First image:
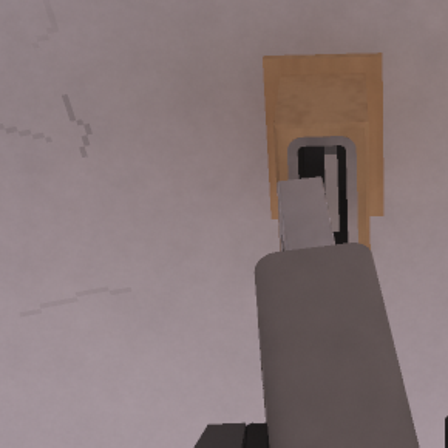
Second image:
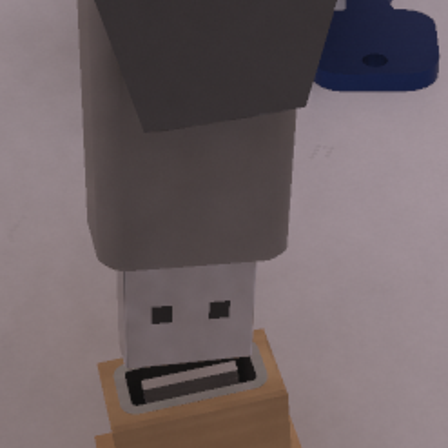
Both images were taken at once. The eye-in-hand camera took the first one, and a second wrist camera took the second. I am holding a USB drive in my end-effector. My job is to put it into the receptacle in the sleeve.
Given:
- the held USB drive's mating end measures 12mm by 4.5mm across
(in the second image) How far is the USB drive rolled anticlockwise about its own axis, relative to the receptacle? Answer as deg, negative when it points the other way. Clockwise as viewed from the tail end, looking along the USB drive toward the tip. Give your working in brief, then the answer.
Across its tip, its midline runs from (121, 356) to (247, 344)
Matched to the receptacle, that would run from (121, 356) to (247, 344)
So it's rolled about 0°
Answer: 0

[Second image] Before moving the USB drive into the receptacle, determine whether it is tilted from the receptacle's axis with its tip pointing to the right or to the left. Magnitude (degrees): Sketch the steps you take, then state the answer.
Tip at (185, 350)
20 mm back along its center line: (187, 155)
If it were straight, that would be at (160, 175)
The difference has a component of 30.3 px to the right
At about 12.06 px/mm, that's 30.3 / 12.06 = 2.5 mm
Its tail end leans asin(2.5 / 20) = 7° that way, so its tip points to the left
Answer: 7 deg left

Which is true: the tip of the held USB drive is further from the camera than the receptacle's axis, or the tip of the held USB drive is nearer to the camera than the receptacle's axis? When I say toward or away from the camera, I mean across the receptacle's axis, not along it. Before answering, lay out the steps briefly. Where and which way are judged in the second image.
The second image: tip at (185, 350), receptacle at (190, 375)
The first image: tip at (301, 224), receptacle at (323, 198)
Let g be the gap along the axis, d the offset away from the second image's camera, and s the offset to the right in the second image
s ≈ -0.2 mm
In the second image it looks 2.4 mm out along the axis: 0.71 g + 0.71 d = 2.4
In the first image it looks -2.1 mm across the axis (right is positive): 1.0 d - 0.04 s = -2.1
Solving: g = 5.5 mm, d = -2.1 mm
Answer: nearer

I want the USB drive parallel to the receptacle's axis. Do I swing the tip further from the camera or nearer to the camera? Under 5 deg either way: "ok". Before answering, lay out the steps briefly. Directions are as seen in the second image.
If it were straight, the USB drive would be seen about 46° from end-on
It's seen about 55° from end-on
Its tail end leans 55 - 46 = 9° further from the camera, so its tip points nearer to the camera
Answer: further
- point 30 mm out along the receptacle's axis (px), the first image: (316, 403)
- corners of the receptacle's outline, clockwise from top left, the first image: (297, 146), (345, 145), (348, 247), (301, 249)
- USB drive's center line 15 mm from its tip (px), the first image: (319, 338)
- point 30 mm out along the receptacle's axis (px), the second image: (153, 114)
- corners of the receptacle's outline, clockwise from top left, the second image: (123, 371), (246, 345), (258, 379), (132, 407)
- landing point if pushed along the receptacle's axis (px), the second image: (191, 391)
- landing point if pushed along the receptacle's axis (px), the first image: (303, 195)
